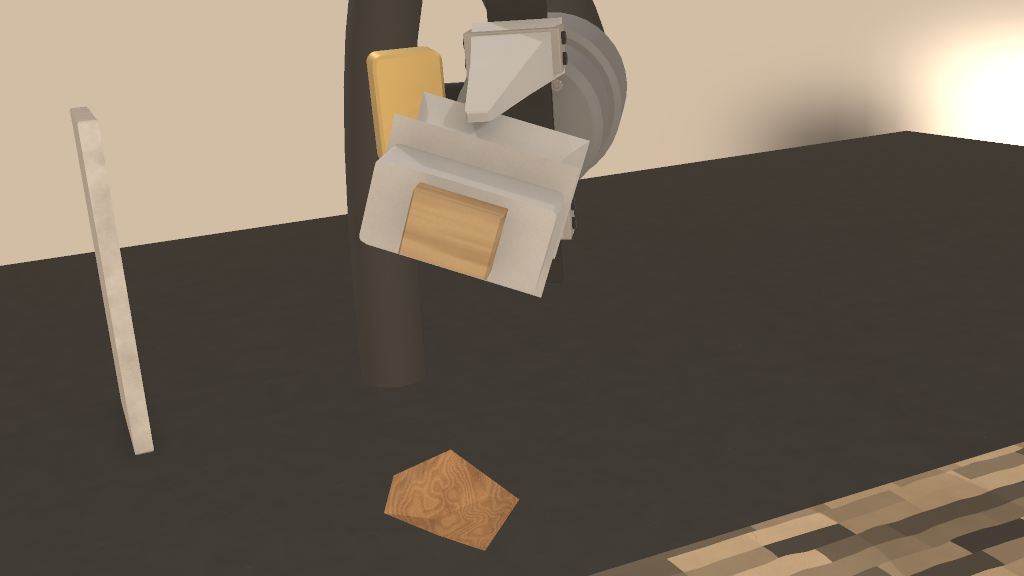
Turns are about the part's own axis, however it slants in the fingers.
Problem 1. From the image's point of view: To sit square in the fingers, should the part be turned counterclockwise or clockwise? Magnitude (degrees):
19 degrees counterclockwise
